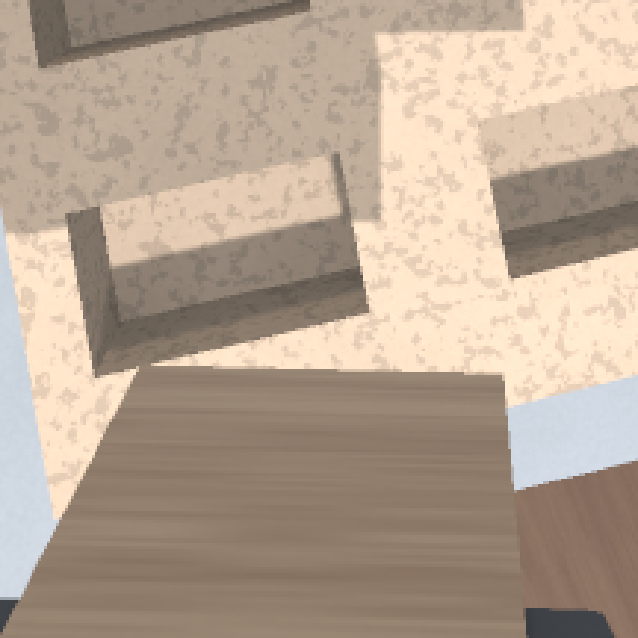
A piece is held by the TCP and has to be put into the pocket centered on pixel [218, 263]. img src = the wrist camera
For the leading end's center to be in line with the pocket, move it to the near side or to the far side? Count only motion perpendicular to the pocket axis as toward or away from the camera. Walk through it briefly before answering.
Leading end at (320, 466), pocket at (218, 263)
Gap along the axis ≈ 46.6 mm
Pushed straight in, it lands at (323, 290)
Its miss has a component of 14.2 px to the far side
Scale that way ≈ 8.5 px/mm
Offset = 14.2 / 8.5 = 1.7 mm
Answer: near side
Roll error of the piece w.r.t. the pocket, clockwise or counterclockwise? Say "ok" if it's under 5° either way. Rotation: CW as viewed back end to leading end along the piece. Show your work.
Across its leading end, its midline runs from (146, 461) to (495, 470)
Matched to the pocket, that would run from (149, 499) to (491, 432)
So it's rolled about 12° clockwise
Answer: clockwise
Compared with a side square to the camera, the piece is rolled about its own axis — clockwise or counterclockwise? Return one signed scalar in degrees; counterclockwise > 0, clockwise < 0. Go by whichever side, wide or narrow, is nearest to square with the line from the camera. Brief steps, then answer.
Across its leading end, its midline runs from (146, 461) to (495, 470)
Square to the camera, that would run from (149, 432) to (492, 499)
So it's rolled about 10° counterclockwise
Answer: 10
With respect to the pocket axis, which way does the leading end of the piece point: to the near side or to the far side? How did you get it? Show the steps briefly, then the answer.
Leading end at (320, 466)
20 mm back along its center line: (291, 623)
If it were straight, that would be at (318, 596)
The difference has a component of 31.0 px to the far side
At about 15.17 px/mm, that's 31.0 / 15.17 = 2.0 mm
Its back end leans asin(2.0 / 20) = 6° that way, so its leading end points to the near side
Answer: near side
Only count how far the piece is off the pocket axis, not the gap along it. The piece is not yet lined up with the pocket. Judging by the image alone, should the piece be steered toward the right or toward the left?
Toward the left
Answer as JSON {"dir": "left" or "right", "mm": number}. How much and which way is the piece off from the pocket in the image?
{"dir": "right", "mm": 13.2}
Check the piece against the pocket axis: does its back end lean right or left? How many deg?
5° left
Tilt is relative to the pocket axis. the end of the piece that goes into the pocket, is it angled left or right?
right
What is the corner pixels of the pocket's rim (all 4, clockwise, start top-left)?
(65, 213), (338, 151), (370, 312), (94, 378)
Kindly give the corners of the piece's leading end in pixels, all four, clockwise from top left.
(147, 368), (496, 377), (494, 563), (144, 554)
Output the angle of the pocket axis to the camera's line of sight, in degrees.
17
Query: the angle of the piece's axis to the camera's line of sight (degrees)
29
